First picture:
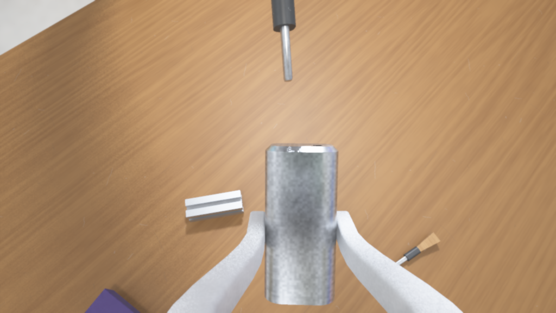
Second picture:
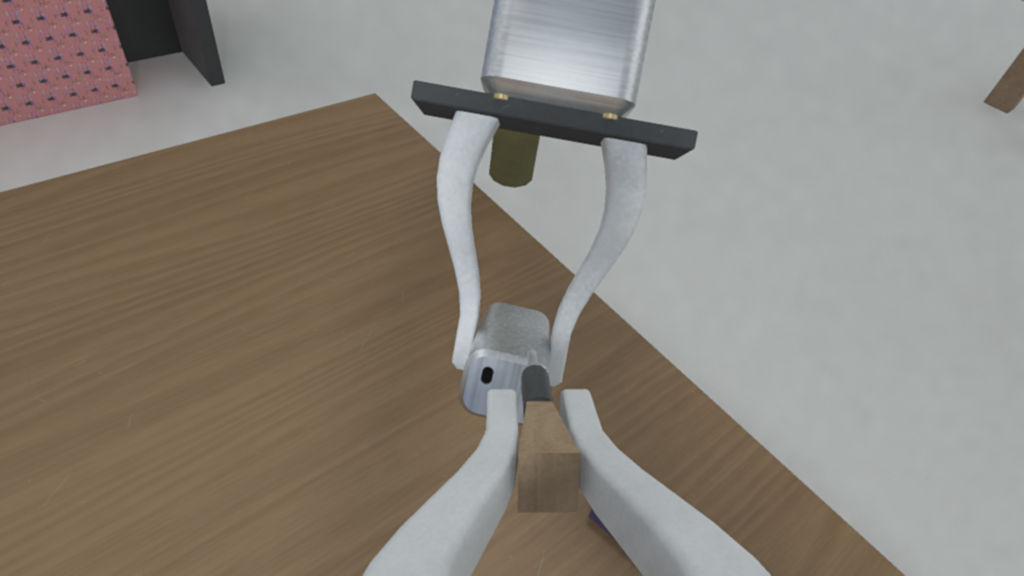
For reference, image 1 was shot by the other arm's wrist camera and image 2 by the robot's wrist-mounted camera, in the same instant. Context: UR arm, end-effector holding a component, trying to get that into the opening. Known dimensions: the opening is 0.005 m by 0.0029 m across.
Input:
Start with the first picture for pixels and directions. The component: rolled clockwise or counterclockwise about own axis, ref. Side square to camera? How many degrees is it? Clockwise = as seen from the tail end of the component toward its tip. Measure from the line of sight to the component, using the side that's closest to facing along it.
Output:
Unclear from this view: somewhere between 8° clockwise and 23° counterclockwise. I'd look again from closer, or from another side.
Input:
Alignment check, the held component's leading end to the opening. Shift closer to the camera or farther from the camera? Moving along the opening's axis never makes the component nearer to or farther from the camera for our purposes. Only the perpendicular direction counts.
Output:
Farther
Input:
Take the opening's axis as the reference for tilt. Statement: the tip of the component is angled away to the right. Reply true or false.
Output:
true
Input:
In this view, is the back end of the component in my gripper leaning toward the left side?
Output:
Yes
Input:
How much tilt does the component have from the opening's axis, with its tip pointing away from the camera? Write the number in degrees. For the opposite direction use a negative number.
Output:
-1
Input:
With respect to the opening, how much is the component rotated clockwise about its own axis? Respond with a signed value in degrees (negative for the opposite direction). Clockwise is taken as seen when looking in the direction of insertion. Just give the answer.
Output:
-12
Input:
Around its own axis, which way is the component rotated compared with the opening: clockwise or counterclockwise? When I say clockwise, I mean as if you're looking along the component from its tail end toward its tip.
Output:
Counterclockwise
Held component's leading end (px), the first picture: (288, 80)
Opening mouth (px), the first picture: (317, 145)
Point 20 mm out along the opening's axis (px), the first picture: (318, 86)
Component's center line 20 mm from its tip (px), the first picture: (283, 10)
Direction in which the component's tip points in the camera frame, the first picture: [0.07, 0.99, 0.08]
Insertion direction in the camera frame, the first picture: [-0.01, 1.00, 0.10]
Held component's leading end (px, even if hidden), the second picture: (531, 356)
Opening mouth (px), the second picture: (487, 375)
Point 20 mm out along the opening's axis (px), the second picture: (479, 404)
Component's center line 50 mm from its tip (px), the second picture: (545, 464)
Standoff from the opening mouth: 0.020 m
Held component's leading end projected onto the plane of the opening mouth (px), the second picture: (533, 332)
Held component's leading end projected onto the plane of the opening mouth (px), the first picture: (287, 148)
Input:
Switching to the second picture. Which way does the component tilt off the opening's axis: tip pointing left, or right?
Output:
Left
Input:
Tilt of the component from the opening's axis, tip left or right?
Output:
Left
